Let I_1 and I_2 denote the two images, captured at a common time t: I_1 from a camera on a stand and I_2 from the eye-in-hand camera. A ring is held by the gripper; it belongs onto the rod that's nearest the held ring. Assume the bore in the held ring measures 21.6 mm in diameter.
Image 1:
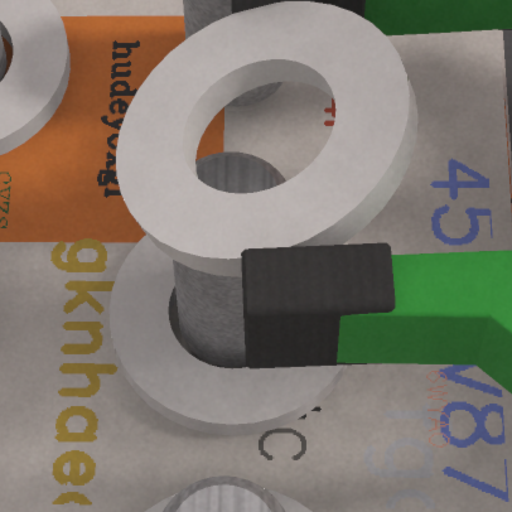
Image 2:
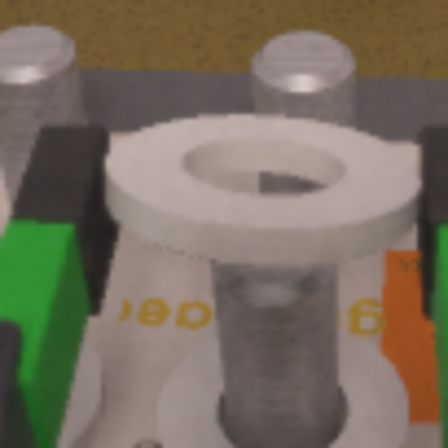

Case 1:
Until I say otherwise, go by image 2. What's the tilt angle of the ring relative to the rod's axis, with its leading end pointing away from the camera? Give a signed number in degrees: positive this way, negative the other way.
-18
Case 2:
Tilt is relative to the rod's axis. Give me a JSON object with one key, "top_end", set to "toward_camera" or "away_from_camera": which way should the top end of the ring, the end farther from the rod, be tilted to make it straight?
{"top_end": "toward_camera"}
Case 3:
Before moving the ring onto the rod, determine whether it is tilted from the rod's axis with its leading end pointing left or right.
left
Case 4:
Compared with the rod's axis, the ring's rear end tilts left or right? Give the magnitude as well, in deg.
6° right
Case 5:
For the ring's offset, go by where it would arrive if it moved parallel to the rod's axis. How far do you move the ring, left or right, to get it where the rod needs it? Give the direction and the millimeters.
1.1 mm right
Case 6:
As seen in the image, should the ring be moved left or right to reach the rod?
Right
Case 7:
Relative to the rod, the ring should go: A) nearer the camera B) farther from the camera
B
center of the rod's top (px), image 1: [229, 198]
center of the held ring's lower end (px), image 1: [269, 146]
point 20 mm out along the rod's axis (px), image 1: [227, 120]
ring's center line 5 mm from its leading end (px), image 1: [257, 125]
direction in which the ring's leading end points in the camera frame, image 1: [0.36, 0.44, 0.82]
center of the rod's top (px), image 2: [273, 250]
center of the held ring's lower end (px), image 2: [262, 200]
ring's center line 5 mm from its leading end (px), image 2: [264, 165]
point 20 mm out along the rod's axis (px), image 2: [267, 139]
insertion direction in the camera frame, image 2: [0.00, 0.81, 0.58]
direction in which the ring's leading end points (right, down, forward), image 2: [-0.08, 0.95, 0.29]
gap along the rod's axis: 14.2 mm
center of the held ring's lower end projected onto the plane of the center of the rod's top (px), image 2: [267, 277]
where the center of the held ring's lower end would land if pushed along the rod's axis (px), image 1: [268, 200]
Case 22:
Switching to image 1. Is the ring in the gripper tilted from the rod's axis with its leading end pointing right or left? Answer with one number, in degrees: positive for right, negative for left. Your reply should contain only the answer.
19
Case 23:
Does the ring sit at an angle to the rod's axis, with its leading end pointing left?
no
